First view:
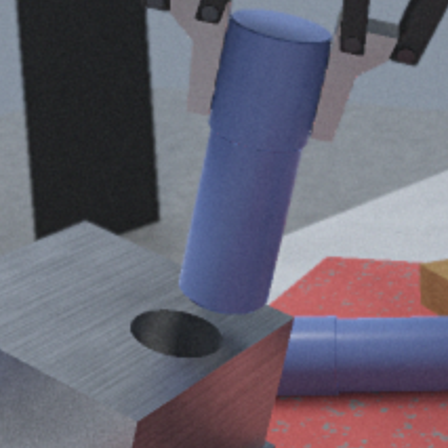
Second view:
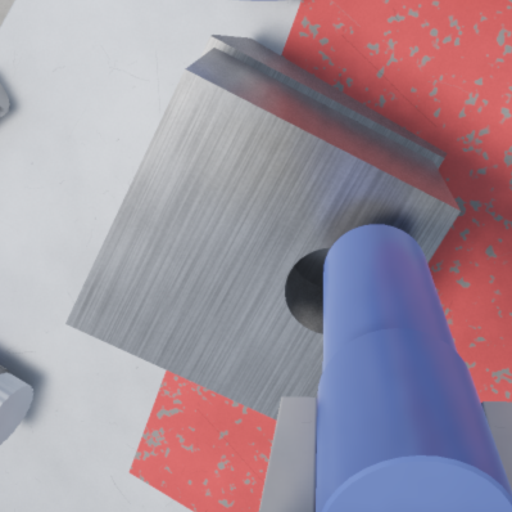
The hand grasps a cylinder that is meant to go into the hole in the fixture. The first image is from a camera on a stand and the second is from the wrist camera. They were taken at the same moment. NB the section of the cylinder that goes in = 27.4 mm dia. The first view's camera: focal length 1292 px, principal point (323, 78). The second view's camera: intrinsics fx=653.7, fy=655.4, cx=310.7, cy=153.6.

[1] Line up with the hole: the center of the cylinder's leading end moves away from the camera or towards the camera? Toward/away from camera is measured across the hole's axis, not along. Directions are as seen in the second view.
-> away

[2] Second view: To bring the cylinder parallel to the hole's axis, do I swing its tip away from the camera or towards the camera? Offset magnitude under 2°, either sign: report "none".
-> none
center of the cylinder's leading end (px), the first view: (222, 294)
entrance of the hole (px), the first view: (176, 333)
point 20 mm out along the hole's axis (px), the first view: (189, 272)
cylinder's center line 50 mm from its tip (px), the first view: (256, 141)
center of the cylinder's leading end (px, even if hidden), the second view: (374, 269)
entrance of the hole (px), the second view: (333, 292)
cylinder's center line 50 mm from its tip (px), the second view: (393, 386)
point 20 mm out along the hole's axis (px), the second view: (333, 329)
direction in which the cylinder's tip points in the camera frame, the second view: [0.02, -0.28, 0.96]
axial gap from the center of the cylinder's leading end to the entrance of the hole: 9 mm
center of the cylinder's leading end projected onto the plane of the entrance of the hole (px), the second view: (372, 254)
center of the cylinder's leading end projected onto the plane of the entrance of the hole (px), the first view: (216, 321)

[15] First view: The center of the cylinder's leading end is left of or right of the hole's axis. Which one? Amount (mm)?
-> right, 11 mm

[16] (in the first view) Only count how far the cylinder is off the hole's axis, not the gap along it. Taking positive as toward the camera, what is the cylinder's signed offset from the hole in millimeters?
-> -12 mm

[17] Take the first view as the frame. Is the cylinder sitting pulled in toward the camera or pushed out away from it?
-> Pushed out away from the camera, 12 mm.
